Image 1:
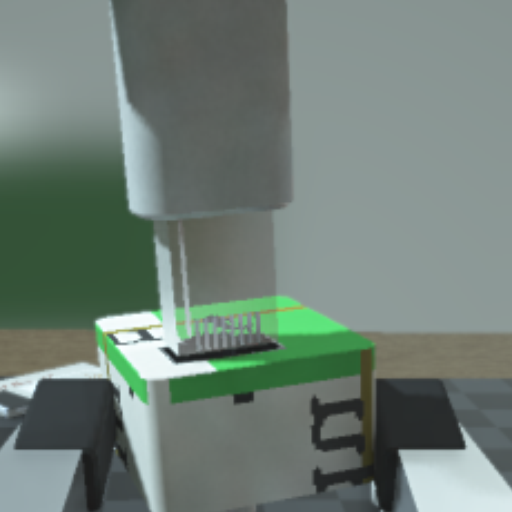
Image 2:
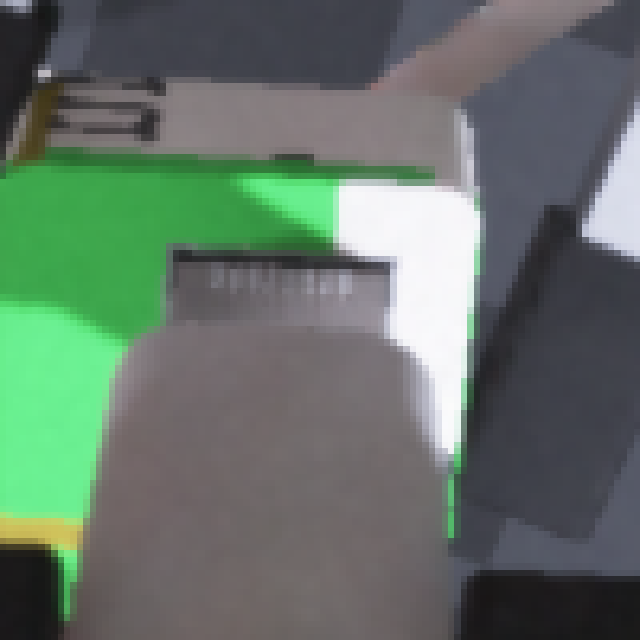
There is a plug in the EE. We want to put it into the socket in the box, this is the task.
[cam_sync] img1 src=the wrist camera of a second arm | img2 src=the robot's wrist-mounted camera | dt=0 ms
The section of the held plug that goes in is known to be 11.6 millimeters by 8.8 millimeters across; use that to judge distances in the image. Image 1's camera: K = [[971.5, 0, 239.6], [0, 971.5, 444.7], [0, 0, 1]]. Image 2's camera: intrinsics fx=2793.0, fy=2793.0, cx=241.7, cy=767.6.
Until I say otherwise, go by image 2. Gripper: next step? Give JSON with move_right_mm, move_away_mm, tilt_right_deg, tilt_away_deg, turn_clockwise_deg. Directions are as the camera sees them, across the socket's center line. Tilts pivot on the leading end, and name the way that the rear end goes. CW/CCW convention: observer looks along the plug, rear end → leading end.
{"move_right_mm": 0.0, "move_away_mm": 0.0, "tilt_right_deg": 0, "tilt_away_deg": 0, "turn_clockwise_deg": 0}
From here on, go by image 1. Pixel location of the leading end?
[220, 344]
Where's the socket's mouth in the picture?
[221, 348]
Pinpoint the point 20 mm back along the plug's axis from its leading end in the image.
[208, 161]
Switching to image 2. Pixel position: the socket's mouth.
[278, 317]
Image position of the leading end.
[278, 320]
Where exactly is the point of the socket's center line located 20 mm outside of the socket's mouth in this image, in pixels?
[269, 469]
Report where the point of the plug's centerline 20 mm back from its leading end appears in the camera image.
[269, 473]
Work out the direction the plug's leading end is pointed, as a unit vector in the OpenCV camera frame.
[0.03, -0.52, 0.85]
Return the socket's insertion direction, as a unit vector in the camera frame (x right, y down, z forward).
[0.03, -0.52, 0.85]
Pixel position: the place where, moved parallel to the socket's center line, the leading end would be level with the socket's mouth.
[278, 317]
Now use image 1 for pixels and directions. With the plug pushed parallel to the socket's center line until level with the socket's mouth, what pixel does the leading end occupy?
[221, 348]
